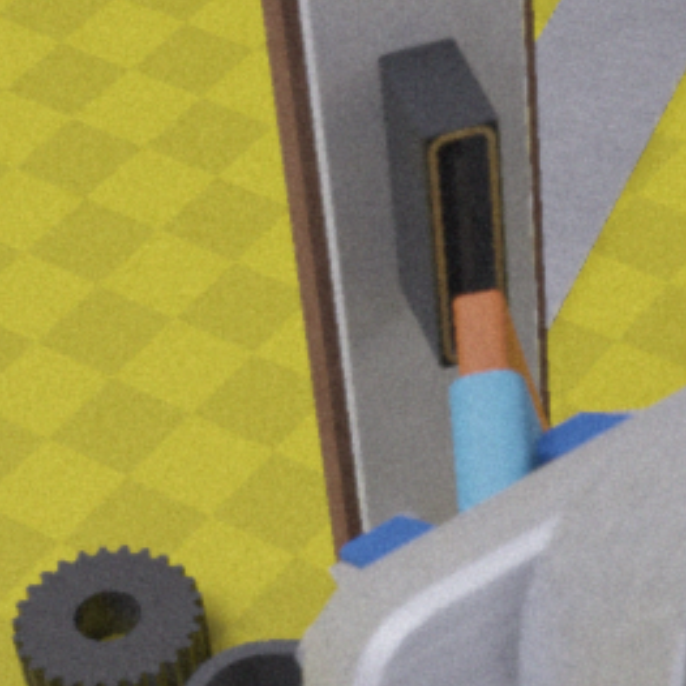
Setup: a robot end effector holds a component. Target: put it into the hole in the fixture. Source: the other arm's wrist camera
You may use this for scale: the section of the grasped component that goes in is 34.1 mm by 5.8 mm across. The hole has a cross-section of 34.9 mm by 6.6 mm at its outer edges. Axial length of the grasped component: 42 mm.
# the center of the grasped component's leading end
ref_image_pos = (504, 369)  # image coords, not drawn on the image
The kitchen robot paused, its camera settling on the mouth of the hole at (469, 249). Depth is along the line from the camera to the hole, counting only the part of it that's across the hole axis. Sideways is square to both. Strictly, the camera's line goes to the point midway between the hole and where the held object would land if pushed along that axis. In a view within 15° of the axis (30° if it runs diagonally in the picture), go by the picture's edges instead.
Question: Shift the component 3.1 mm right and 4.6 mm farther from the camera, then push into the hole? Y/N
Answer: No. That move goes the wrong way. Swing the component's tail end 19 degrees right and 9 degrees closer to the camera, pivoting on its leading end. Twist it 11 degrees clockwise, as seen from its tail end. Move the component 3.1 mm right and 4.6 mm closer to the camera. Then slide it straight in.
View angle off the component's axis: 57 degrees
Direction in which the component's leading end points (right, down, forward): [-0.07, -0.88, 0.47]
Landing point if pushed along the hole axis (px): (460, 285)
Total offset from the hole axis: 5.6 mm
